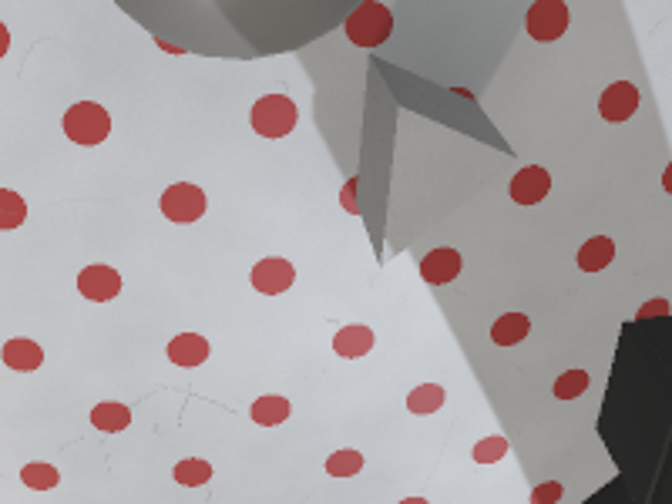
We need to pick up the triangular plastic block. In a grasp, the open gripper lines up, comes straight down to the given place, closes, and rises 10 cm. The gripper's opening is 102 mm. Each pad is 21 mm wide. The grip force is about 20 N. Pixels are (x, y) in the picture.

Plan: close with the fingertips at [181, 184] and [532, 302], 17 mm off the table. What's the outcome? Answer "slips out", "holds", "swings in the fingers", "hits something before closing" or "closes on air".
holds
